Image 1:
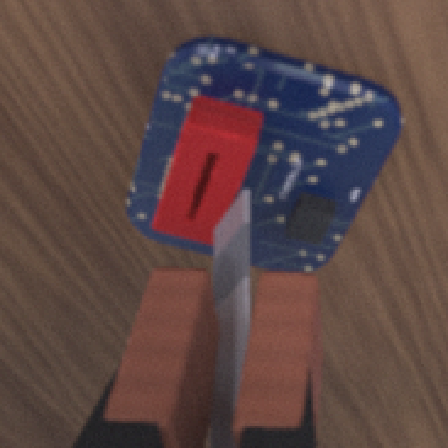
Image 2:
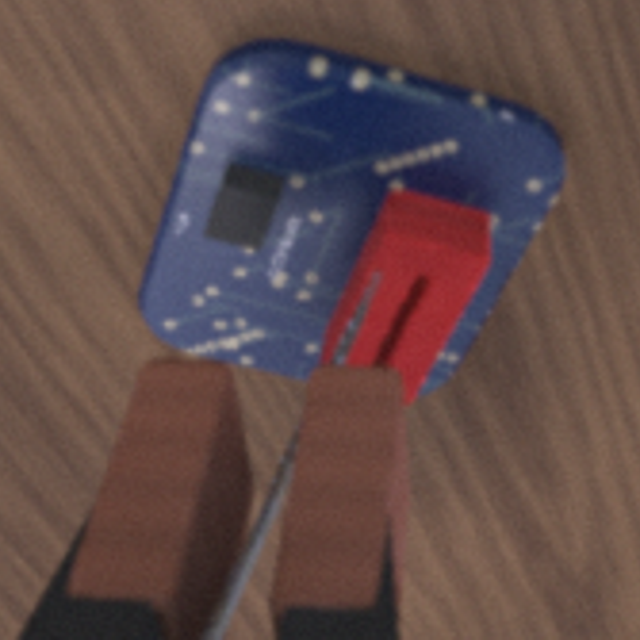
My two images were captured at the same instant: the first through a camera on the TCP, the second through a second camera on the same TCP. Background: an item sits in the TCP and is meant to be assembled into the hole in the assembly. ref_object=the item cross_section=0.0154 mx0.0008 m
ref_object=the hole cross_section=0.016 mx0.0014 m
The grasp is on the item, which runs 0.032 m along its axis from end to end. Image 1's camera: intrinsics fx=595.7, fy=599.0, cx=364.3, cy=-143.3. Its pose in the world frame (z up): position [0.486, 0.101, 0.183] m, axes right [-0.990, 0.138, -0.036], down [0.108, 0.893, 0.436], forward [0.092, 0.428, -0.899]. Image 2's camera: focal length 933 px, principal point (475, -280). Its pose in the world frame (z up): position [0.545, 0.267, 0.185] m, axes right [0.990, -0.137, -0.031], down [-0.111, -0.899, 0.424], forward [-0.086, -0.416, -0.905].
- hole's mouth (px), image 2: (398, 327)

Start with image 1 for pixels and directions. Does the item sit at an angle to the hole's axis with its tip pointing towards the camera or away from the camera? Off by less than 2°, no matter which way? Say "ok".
towards

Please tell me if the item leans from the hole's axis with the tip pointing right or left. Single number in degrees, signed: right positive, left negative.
-15

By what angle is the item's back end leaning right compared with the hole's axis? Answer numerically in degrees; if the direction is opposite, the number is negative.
15
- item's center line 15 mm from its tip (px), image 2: (282, 478)

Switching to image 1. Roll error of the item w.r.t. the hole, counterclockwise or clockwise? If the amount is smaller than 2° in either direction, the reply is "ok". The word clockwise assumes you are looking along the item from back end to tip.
clockwise

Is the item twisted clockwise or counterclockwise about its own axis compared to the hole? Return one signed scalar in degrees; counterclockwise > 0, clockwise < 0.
-3

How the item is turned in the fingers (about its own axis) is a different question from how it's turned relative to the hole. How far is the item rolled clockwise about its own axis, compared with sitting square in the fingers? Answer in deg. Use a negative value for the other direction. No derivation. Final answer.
25

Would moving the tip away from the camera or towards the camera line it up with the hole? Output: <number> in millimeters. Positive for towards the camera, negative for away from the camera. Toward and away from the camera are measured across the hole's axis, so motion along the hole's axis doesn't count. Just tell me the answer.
0.3

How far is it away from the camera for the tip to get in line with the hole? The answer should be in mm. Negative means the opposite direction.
-0.3
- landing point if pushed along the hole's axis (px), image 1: (234, 198)
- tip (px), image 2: (347, 334)
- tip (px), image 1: (231, 210)
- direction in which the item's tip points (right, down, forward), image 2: [0.21, -0.13, 0.97]
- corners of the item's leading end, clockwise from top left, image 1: (243, 189), (249, 189), (219, 229), (214, 229)
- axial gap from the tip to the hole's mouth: 1.8 mm
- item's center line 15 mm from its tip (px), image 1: (229, 343)

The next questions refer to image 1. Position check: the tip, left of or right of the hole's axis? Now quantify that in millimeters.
4.9 mm right

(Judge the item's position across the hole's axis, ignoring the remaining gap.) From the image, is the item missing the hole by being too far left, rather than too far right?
No
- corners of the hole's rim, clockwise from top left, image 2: (417, 276), (431, 280), (381, 375), (368, 372)
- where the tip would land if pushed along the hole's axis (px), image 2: (350, 315)
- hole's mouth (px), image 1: (200, 189)
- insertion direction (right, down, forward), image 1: [0.04, -0.44, 0.90]

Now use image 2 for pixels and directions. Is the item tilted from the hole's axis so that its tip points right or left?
right

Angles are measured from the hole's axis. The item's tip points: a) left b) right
b
